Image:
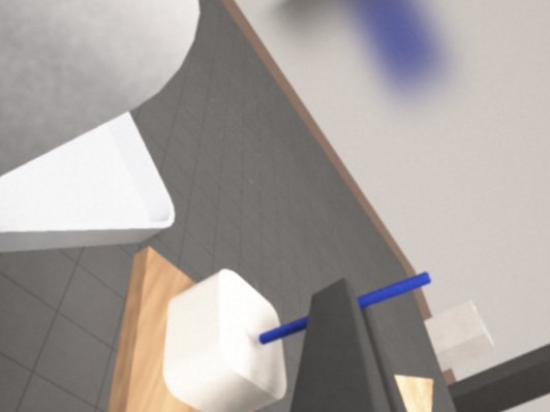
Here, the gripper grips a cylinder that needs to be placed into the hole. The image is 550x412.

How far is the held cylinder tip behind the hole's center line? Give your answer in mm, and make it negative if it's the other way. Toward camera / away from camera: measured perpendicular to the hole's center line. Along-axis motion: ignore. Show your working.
Tip at (260,340), hole at (247,331)
Gap along the axis ≈ 6.5 mm
Pushed straight in, it lands at (245,347)
Its miss has a component of 9.0 px toward the viewer
Scale that way ≈ 1.28 px/mm
Offset = 9.0 / 1.28 = 7.0 mm
So: -7.0
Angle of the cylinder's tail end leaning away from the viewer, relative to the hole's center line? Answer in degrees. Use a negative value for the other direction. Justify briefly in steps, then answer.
If it were straight, the cylinder would be seen about 64° from end-on
It's seen about 68° from end-on
Its tail end leans 68 - 64 = 4° away from the viewer, so its tip points toward the viewer
So: +4
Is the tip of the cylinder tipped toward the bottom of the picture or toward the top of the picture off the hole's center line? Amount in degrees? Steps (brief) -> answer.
Tip at (260,340)
50 mm back along its center line: (393,290)
If it were straight, that would be at (386,278)
The difference has a component of 14.3 px toward the bottom of the picture
At about 3.08 px/mm, that's 14.3 / 3.08 = 4.6 mm
Its tail end leans asin(4.6 / 50) = 5° that way, so its tip points toward the top of the picture
So: 5 deg up
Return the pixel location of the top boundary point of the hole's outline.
(244,325)
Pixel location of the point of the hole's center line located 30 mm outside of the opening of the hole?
(316,296)
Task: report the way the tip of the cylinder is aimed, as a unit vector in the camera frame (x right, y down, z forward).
[-0.90, 0.37, 0.22]
